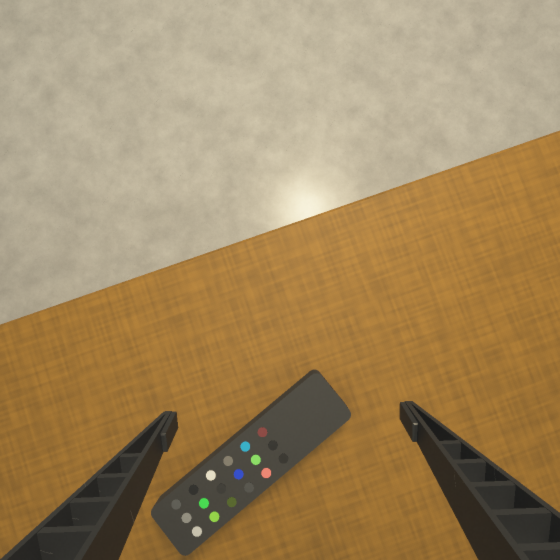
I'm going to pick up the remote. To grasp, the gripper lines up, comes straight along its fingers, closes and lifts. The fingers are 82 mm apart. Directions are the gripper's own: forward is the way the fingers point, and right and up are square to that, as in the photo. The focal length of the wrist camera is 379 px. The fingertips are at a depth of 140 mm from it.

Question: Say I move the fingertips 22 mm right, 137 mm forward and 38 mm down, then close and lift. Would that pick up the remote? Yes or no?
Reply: No

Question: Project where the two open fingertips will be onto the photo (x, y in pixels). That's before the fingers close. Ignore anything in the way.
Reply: (260, 361) and (370, 357)
